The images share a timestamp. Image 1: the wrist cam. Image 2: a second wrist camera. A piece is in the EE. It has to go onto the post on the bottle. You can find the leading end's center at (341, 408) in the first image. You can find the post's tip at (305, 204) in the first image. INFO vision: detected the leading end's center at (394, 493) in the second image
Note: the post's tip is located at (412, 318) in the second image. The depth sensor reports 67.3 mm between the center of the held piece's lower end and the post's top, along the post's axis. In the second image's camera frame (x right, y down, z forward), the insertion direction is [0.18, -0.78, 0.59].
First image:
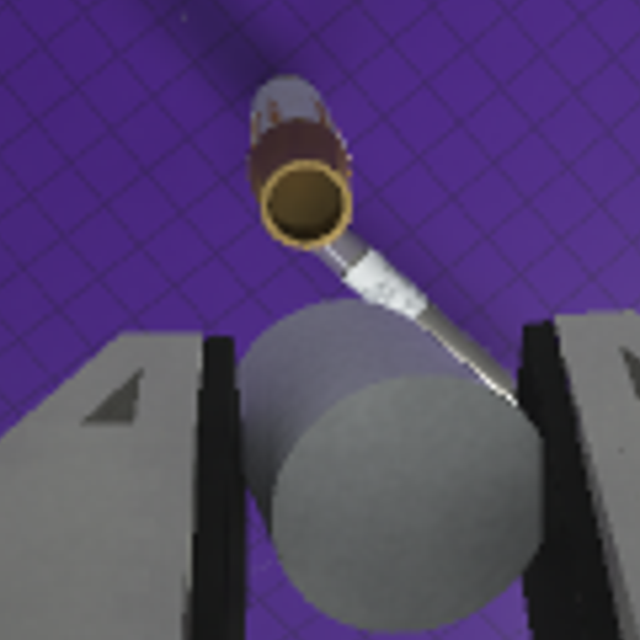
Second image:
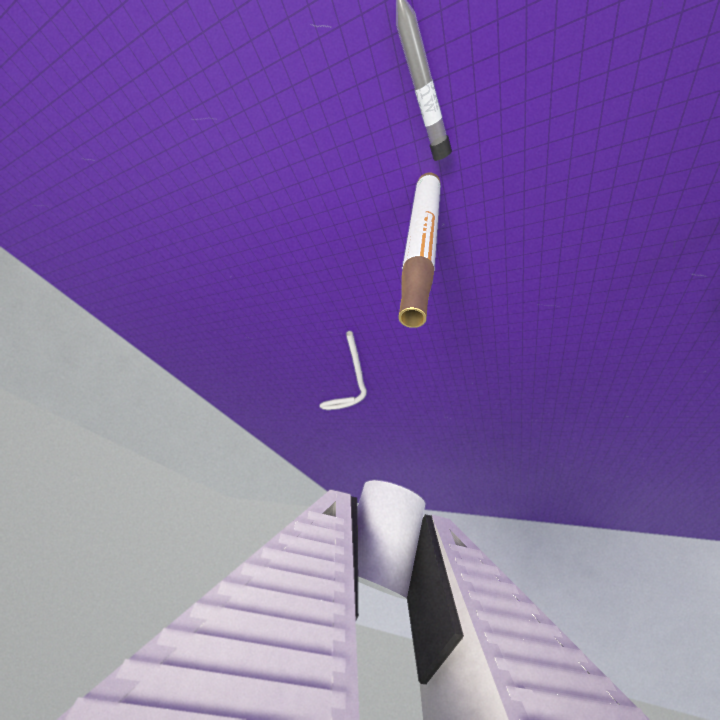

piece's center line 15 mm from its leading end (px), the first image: (393, 478)
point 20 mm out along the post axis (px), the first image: (312, 237)
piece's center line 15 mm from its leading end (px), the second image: (377, 558)
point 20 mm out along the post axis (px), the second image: (407, 358)
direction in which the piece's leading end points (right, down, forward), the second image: [0.32, -0.74, 0.59]
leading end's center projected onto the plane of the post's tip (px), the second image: (415, 312)
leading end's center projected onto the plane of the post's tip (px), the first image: (308, 231)
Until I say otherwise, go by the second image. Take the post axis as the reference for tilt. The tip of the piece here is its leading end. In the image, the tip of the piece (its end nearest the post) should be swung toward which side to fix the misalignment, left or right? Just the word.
left
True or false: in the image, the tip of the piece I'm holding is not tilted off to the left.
True
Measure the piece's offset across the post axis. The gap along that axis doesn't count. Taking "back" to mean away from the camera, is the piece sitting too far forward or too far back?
too far forward
